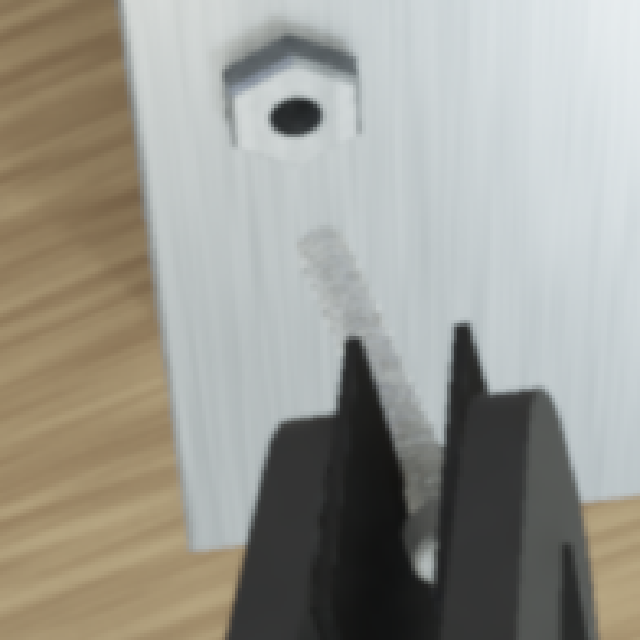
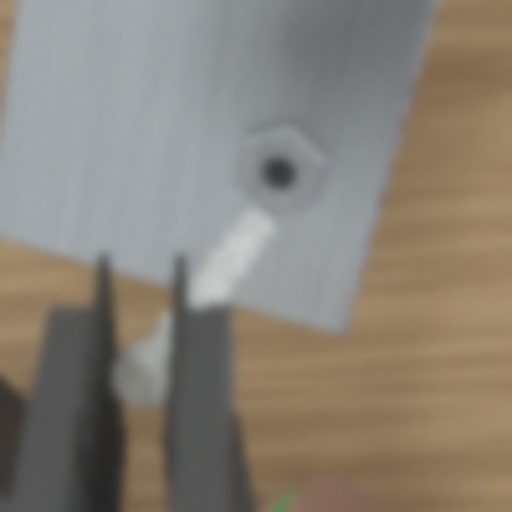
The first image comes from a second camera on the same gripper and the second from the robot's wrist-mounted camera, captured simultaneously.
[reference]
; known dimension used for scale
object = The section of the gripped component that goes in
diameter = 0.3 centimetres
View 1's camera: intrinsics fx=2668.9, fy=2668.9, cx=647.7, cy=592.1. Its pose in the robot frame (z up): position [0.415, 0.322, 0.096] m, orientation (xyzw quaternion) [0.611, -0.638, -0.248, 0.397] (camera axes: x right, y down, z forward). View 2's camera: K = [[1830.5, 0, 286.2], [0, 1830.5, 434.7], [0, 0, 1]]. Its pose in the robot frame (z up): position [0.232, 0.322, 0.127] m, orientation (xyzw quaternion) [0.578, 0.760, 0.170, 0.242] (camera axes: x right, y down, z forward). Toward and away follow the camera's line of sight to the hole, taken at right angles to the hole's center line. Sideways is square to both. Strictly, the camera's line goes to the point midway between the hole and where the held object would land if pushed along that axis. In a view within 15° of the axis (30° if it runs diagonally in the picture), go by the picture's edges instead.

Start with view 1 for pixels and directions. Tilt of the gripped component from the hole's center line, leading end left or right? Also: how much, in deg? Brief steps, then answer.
Leading end at (320, 245)
20 mm back along its center line: (432, 494)
If it were straight, that would be at (372, 527)
The difference has a component of 64.3 px right
At about 19.46 px/mm, that's 64.3 / 19.46 = 3.3 mm
Its rear end leans asin(3.3 / 20) = 9° that way, so its leading end points left
=> 9° left
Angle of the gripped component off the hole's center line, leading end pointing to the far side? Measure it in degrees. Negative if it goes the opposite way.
4
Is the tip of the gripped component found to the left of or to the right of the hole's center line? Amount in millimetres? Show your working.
Leading end at (320, 245), hole at (296, 117)
Gap along the axis ≈ 10.3 mm
Pushed straight in, it lands at (296, 116)
Its miss has a component of 0.6 px right
Scale that way ≈ 17.3 px/mm
Offset = 0.6 / 17.3 = 0.0 mm
=> 0.0 mm
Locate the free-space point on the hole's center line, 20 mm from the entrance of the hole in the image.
(344, 377)
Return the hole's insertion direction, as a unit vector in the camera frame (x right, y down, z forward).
[-0.20, -0.80, 0.56]
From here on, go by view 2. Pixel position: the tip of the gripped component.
(257, 226)
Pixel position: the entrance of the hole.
(279, 173)
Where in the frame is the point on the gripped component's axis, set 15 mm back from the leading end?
(188, 318)
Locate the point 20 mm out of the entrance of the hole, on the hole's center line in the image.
(234, 281)
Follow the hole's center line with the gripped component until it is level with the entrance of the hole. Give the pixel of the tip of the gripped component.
(278, 174)
